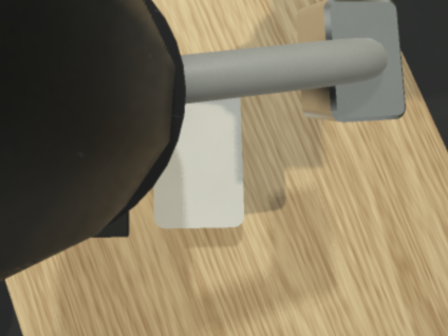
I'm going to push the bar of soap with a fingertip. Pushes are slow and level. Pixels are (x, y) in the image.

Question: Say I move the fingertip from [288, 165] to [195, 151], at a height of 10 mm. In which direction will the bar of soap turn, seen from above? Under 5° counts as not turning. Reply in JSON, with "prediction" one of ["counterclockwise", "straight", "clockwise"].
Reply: {"prediction": "straight"}
